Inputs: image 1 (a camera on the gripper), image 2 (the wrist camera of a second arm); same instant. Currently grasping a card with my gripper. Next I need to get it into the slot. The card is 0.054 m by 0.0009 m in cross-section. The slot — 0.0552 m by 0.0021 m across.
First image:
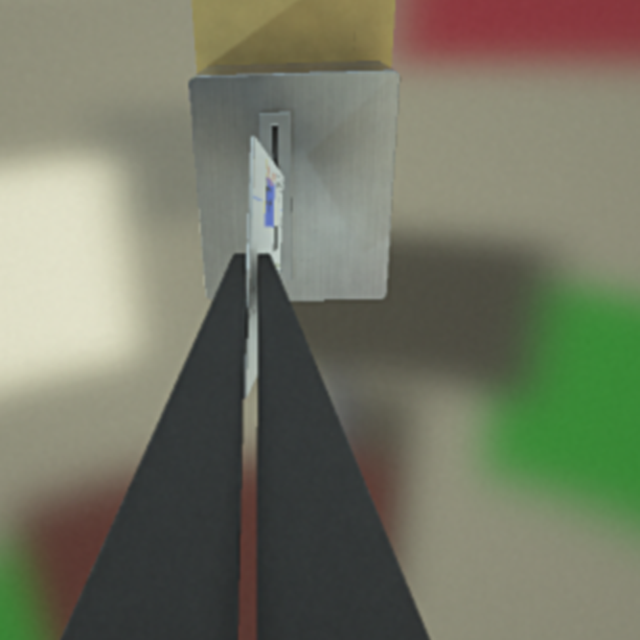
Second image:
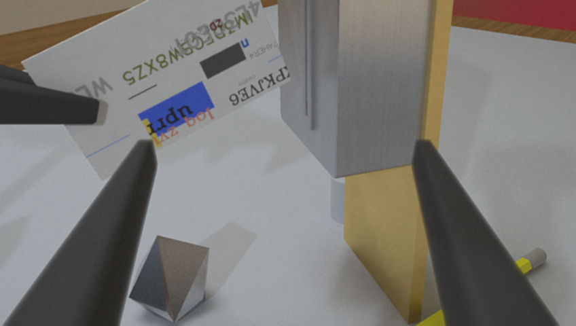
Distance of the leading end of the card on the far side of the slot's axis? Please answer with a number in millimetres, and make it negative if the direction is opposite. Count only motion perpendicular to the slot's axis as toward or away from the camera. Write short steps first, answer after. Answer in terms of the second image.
The second image: leading end at (268, 21), slot at (305, 53)
The first image: leading end at (279, 253), slot at (276, 202)
Let g be the gap along the axis, d the offset away from the second image's camera, and s the offset downward in the second image
s ≈ -14.0 mm
In the second image it looks 13.1 mm out along the axis: 0.95 g + 0.33 d + 0.01 s = 13.1
In the first image it looks 2.4 mm across the axis (right is positive): 0.94 d - 0.35 s = 2.4
Solving: g = 14.9 mm, d = -2.7 mm
Answer: -2.7
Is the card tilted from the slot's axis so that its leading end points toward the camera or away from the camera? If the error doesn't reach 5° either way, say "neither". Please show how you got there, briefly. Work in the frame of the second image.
If it were straight, the card would be seen about 74° from end-on
It's seen about 77° from end-on
Its rear end leans 77 - 74 = 3° away from the camera, so its leading end points toward the camera
Answer: neither
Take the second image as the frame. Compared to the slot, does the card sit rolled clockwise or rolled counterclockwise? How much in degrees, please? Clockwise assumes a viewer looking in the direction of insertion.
2° clockwise
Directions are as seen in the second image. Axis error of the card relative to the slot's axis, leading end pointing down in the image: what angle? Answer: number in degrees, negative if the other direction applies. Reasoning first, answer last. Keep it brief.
Leading end at (268, 21)
50 mm back along its center line: (152, 80)
If it were straight, that would be at (136, 33)
The difference has a component of 48.4 px down in the image
At about 2.76 px/mm, that's 48.4 / 2.76 = 17.5 mm
Its rear end leans asin(17.5 / 50) = 20° that way, so its leading end points up in the image
Answer: -20
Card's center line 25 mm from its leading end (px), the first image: (273, 257)
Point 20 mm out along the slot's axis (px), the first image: (274, 220)
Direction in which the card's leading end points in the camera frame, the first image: [0.11, -0.07, 0.99]
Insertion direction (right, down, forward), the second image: [0.95, -0.16, 0.28]
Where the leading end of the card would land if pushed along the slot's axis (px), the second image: (304, 17)
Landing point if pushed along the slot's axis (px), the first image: (279, 238)
